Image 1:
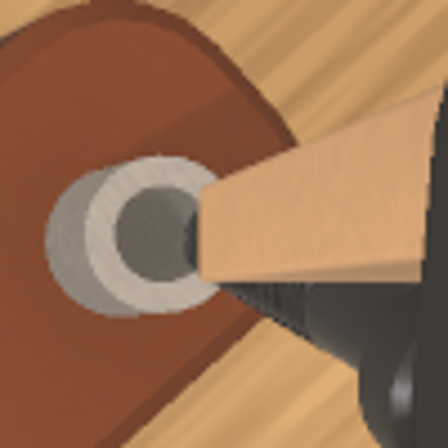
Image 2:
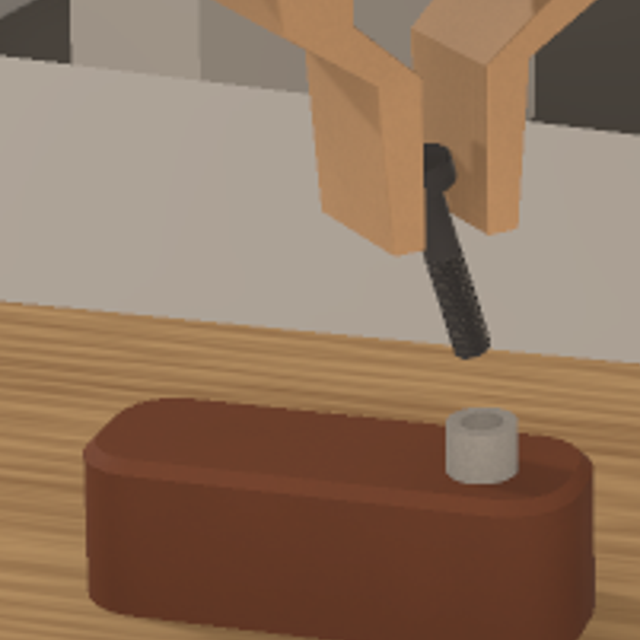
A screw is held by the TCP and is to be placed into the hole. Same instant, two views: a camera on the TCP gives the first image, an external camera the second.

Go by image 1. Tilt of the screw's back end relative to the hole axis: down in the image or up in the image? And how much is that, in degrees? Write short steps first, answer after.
Leading end at (226, 236)
20 mm back along its center line: (411, 339)
If it were straight, that would be at (418, 206)
The difference has a component of 131.0 px down in the image
At about 22.22 px/mm, that's 131.0 / 22.22 = 5.9 mm
Its back end leans asin(5.9 / 20) = 17° that way, so its leading end points up in the image
Final answer: Down, 17°
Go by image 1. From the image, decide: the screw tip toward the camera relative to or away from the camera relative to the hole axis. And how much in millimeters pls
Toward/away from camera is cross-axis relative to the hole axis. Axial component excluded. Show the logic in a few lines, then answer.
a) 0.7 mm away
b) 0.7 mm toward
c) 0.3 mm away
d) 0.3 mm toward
Image 1: leading end at (226, 236), hole at (163, 234)
Image 2: leading end at (473, 348), hole at (481, 421)
Let g be the gap along the axis, d the offset away from image 1's camera, and s the offset downward in image 1
s ≈ 0.7 mm
In image 1 it looks 3.1 mm out along the axis: 0.38 g + 0.93 d - 0.01 s = 3.1
In image 2 it looks 9.1 mm out along the axis: 0.92 g - 0.31 d - 0.25 s = 9.1
Solving: g = 9.9 mm, d = -0.7 mm
Final answer: b
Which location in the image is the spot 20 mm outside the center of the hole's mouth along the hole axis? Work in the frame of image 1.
(325, 206)
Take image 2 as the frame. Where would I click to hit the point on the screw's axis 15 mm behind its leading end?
(441, 250)
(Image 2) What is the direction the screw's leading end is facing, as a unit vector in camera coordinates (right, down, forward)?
[0.24, 0.91, 0.34]
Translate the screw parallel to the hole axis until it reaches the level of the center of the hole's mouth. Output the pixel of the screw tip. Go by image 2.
(474, 421)
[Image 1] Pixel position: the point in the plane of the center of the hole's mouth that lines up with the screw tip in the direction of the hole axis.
(153, 248)
